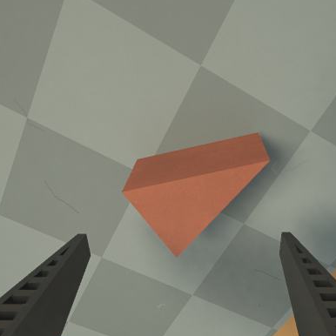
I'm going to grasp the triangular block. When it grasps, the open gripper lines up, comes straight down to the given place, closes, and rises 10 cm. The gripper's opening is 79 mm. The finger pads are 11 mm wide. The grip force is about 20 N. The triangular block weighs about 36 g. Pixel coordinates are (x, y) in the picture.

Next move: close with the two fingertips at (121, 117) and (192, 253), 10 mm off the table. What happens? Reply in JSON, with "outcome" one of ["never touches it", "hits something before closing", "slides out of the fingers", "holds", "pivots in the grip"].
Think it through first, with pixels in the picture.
Way in: clear.
The fingers overlap it by 26 mm from their tips.
Width at the pads: 38 mm
Once gripped, the pads press on it head-on.
Weight: about 36 g
Center of mass: (189, 187), 17 mm horizontally from the middle of where it's gripped
The pads can hold that.
Answer: {"outcome": "holds"}
